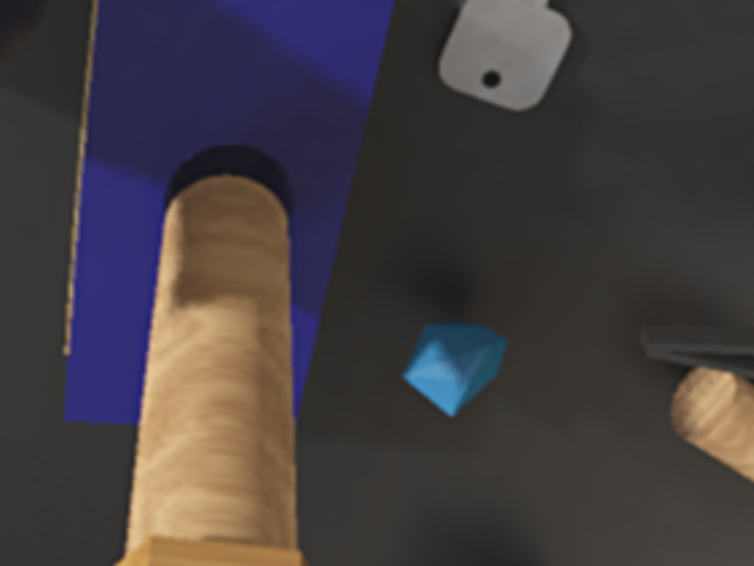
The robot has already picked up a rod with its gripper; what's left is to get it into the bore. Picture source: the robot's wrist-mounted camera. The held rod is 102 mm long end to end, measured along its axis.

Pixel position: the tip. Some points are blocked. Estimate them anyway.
[226, 227]
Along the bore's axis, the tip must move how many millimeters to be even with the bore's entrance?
8 mm
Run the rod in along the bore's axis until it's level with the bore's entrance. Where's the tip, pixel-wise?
[224, 206]
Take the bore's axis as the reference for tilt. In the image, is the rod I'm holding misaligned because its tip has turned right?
Yes
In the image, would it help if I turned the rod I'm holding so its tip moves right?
No
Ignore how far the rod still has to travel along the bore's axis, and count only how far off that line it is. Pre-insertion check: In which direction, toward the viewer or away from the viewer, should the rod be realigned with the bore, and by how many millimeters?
Toward the viewer, 1 mm
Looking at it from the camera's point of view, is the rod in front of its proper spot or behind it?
behind
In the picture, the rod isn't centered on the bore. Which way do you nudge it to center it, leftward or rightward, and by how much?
Rightward, 1 mm
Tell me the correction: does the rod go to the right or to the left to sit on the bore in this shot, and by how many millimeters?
To the right, 1 millimeter
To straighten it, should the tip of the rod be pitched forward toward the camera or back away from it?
The tip should be pitched back away from the camera.
